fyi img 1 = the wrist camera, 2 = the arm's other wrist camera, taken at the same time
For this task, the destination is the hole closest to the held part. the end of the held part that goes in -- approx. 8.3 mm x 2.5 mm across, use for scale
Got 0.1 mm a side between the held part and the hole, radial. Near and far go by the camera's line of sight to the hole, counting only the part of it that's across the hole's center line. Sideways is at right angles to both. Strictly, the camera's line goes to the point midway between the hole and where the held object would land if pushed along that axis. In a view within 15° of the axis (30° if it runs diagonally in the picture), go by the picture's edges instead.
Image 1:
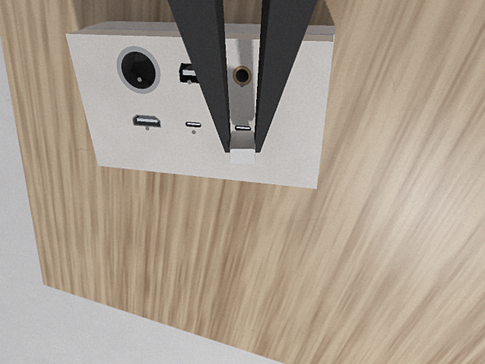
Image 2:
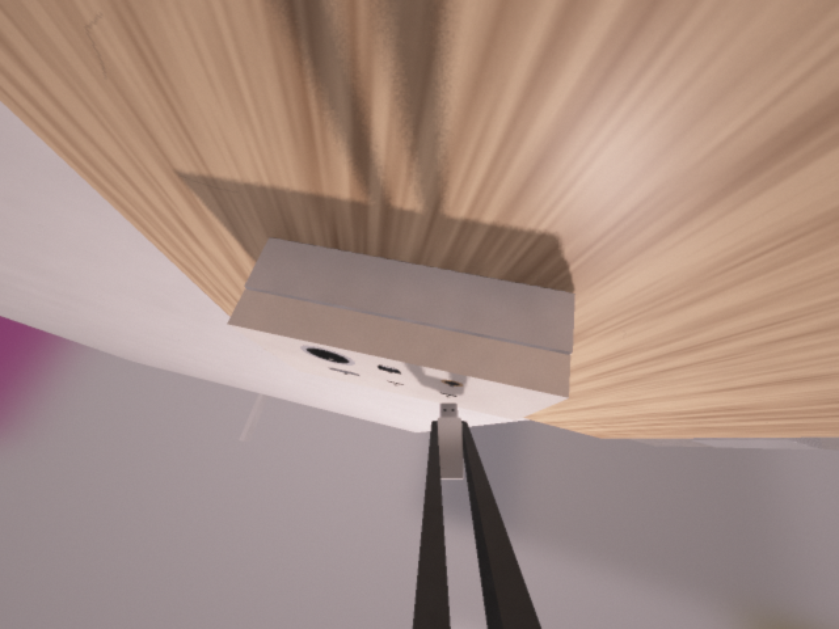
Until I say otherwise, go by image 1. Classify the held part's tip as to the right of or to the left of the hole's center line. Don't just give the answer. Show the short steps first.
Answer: Leading end at [242, 132], hole at [242, 128]
Gap along the axis ≈ 3.7 mm
Pushed straight in, it lands at [244, 129]
Its miss has a component of 1.9 px to the right
Scale that way ≈ 2.04 px/mm
Offset = 1.9 / 2.04 = 0.9 mm
So: Right

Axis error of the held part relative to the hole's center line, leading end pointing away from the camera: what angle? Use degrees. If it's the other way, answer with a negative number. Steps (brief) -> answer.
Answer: Leading end at [242, 132]
30 mm back along its center line: [242, 155]
If it were straight, that would be at [226, 161]
The difference has a component of 11.8 px nearer to the camera
At about 2.09 px/mm, that's 11.8 / 2.09 = 5.6 mm
Its rear end leans asin(5.6 / 30) = 11° that way, so its leading end points further from the camera
So: 11

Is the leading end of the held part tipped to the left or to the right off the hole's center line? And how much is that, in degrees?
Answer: Left, 9 degrees

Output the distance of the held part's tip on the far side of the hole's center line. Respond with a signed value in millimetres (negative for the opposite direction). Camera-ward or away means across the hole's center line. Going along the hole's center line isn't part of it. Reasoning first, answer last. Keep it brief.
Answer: Image 1: leading end at [242, 132], hole at [242, 128]
Image 2: leading end at [448, 403], hole at [448, 394]
Let g be the gap along the axis, d the offset away from image 1's camera, and s the offset to the right in image 1
s ≈ 0.9 mm
In image 1 it looks 1.9 mm out along the axis: 0.44 g + 0.9 d - 0.01 s = 1.9
In image 2 it looks 3.7 mm out along the axis: 0.98 g + 0.16 d + 0.09 s = 3.7
Solving: g = 3.6 mm, d = 0.3 mm
So: 0.3

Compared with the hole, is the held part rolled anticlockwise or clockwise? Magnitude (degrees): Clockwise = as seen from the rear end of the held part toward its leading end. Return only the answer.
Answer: 0 degrees
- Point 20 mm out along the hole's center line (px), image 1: [233, 145]
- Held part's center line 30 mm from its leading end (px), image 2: [451, 476]
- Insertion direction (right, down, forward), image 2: [0.22, -0.89, 0.39]
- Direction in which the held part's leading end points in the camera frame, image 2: [0.00, -0.87, 0.49]
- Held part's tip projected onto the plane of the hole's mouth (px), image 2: [450, 395]

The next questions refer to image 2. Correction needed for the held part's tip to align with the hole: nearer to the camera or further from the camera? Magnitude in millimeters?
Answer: Nearer, 0.7 mm
